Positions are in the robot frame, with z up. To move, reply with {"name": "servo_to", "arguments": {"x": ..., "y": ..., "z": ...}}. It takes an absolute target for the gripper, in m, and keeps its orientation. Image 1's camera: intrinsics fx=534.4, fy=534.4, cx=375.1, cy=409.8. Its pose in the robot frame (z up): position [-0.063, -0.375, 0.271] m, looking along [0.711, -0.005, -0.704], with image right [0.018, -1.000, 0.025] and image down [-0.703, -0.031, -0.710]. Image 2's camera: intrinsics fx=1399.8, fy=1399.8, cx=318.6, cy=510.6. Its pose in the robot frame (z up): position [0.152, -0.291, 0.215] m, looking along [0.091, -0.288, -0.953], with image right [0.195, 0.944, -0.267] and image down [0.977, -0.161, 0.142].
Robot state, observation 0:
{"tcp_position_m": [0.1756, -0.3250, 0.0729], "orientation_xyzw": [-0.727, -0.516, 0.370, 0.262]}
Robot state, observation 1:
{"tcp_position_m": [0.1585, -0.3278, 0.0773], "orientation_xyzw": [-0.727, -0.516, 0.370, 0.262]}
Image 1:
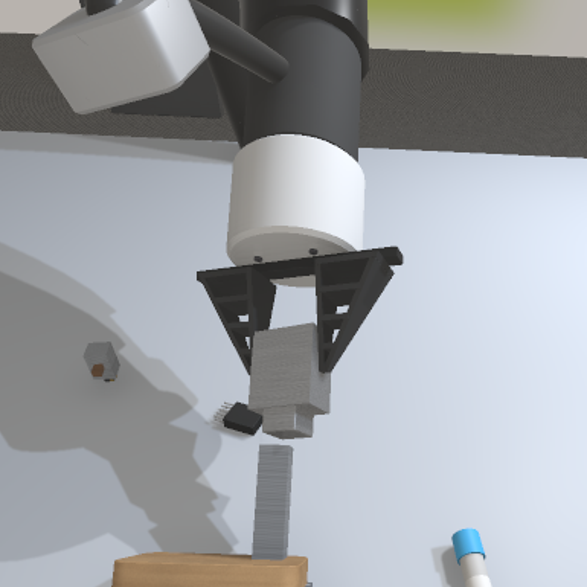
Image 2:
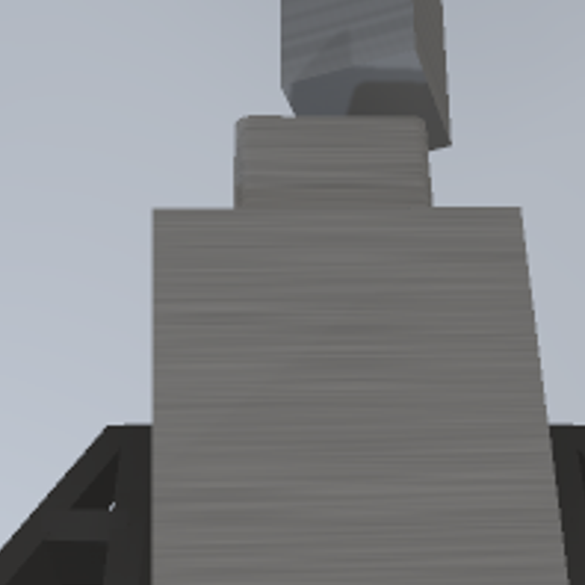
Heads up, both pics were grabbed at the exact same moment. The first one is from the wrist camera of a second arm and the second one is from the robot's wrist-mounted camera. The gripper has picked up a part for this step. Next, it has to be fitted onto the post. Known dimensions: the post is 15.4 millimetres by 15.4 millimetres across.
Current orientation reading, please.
[-0.727, -0.516, 0.370, 0.262]
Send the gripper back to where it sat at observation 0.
{"name": "servo_to", "arguments": {"x": 0.1756, "y": -0.3250, "z": 0.0729}}
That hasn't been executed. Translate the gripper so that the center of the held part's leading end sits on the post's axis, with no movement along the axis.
{"name": "servo_to", "arguments": {"x": 0.1581, "y": -0.3224, "z": 0.0778}}
